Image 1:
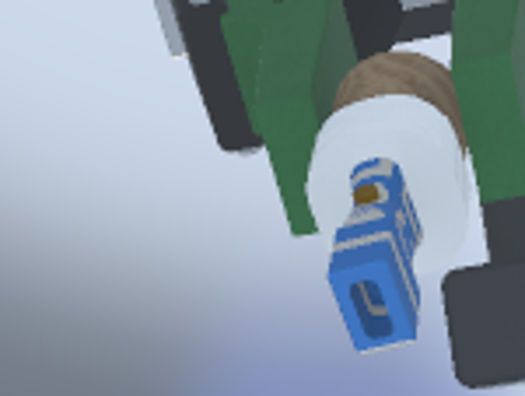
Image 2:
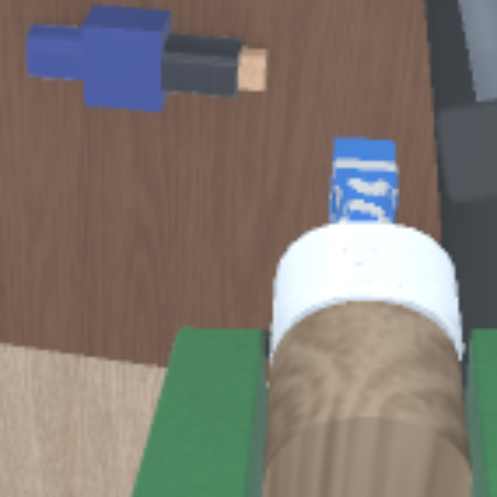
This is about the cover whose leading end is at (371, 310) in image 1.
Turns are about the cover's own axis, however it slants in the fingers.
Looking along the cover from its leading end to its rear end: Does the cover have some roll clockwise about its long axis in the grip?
no
